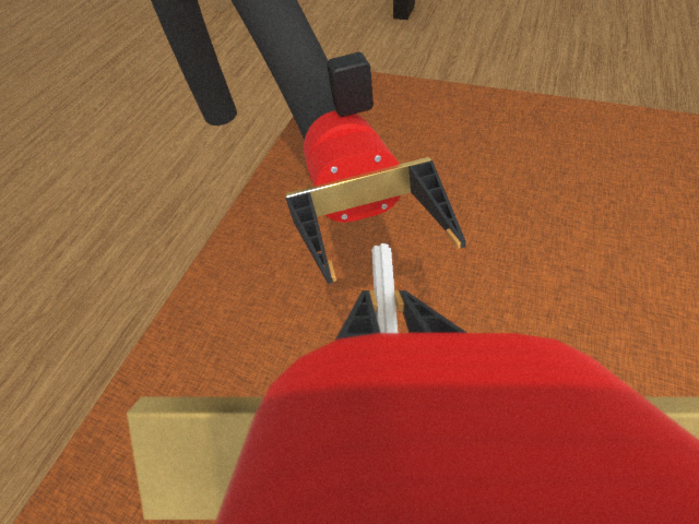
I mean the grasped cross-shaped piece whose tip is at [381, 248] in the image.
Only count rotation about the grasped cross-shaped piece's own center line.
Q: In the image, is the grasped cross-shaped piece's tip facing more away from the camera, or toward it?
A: away
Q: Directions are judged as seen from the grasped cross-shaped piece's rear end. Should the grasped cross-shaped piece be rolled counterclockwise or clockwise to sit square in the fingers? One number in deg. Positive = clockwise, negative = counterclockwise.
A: -16.6
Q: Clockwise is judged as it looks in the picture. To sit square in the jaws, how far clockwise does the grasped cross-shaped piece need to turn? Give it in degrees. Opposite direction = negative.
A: -16.6
